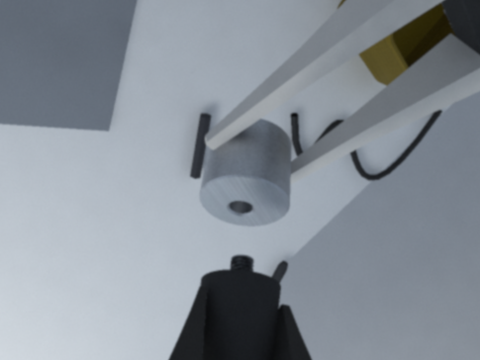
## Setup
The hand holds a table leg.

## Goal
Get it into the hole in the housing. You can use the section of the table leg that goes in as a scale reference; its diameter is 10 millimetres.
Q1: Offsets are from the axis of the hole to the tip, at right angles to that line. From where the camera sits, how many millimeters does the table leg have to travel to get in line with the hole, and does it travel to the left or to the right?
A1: 3.3 mm, to the left
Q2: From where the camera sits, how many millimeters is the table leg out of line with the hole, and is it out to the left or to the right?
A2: 3.3 mm, to the right
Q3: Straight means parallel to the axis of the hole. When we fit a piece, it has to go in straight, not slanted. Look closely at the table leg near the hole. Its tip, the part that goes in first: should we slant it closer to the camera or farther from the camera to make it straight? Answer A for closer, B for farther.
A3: B
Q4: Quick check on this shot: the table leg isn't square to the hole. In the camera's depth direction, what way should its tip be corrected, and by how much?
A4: Away from the camera, 3°
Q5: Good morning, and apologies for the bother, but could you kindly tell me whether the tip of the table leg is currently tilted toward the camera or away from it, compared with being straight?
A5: Toward
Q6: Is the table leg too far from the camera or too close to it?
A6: Too close to the camera, by 7.3 mm.
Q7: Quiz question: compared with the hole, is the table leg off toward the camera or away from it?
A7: Toward it
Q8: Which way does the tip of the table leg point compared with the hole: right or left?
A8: Left
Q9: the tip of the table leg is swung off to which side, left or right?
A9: left
